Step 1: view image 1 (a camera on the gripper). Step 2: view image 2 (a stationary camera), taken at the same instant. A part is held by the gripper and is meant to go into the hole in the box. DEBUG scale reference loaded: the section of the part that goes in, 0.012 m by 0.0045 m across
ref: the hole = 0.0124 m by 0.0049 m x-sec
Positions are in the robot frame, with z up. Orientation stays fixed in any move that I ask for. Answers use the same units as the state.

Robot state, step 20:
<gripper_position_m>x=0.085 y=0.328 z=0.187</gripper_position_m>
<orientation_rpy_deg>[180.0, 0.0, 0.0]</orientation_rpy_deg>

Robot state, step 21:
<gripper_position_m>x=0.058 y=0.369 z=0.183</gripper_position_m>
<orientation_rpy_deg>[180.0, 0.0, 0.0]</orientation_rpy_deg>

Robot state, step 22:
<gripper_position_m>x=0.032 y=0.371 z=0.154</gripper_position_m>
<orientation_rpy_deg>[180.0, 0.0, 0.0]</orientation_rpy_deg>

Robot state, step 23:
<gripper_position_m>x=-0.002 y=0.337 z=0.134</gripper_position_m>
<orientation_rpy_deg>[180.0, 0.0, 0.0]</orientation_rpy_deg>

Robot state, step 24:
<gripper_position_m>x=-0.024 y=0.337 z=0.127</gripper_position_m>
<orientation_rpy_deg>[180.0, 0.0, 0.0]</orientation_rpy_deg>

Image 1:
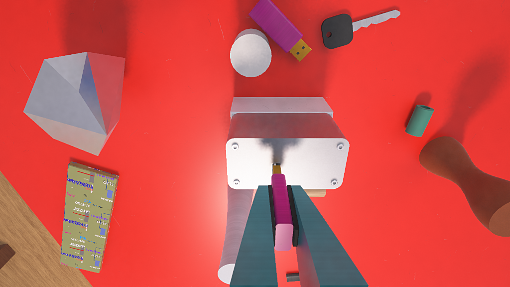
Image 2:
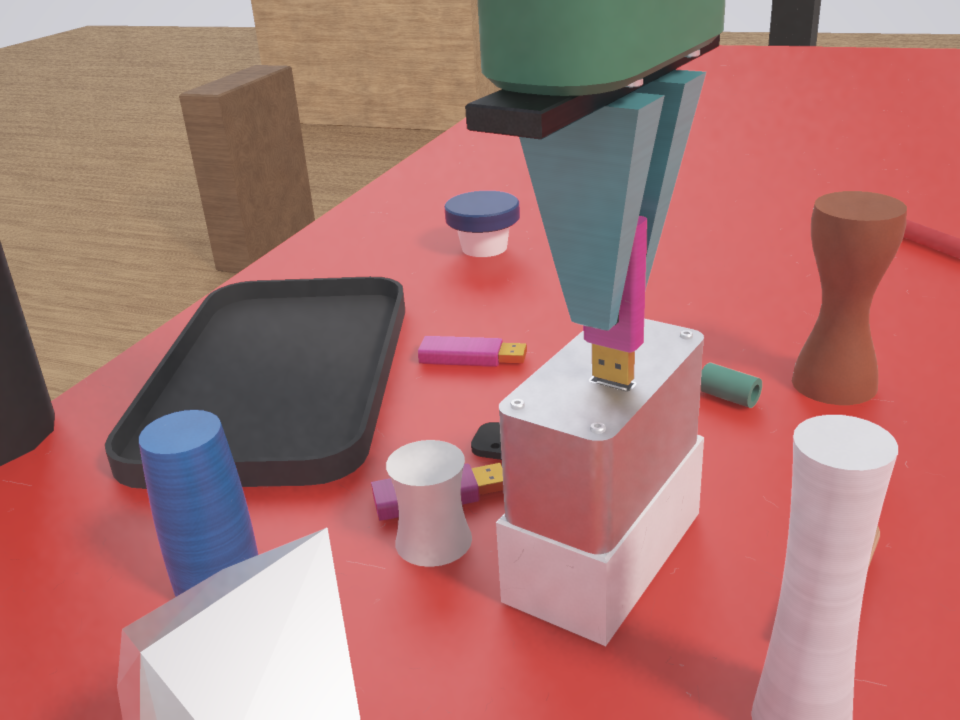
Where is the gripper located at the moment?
x=-0.024 y=0.337 z=0.127
